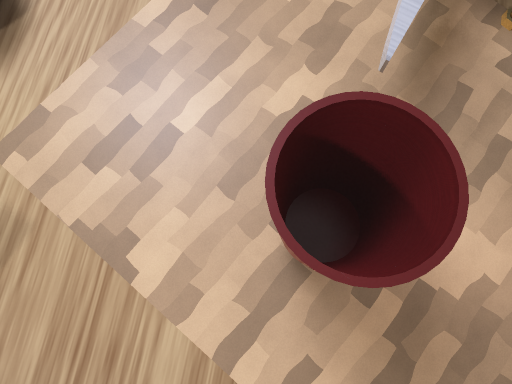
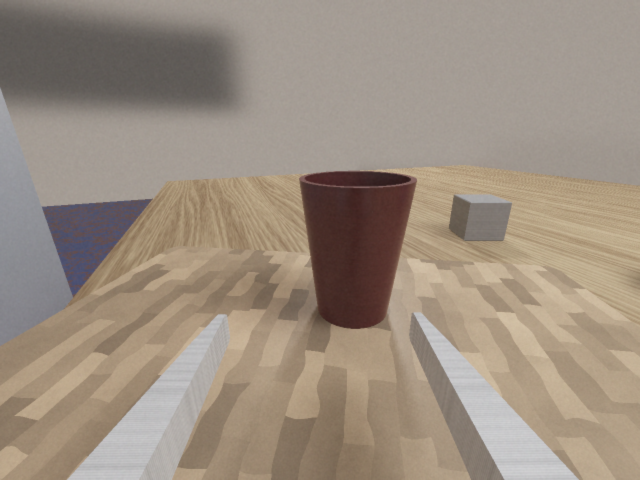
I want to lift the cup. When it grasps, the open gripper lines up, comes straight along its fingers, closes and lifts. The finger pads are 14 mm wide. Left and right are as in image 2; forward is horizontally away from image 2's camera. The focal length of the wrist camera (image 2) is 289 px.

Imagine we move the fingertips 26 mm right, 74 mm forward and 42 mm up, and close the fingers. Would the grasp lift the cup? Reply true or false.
true

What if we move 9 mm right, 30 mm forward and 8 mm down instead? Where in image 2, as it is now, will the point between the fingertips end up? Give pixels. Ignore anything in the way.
[336, 303]

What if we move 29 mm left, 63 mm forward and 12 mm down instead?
[275, 279]
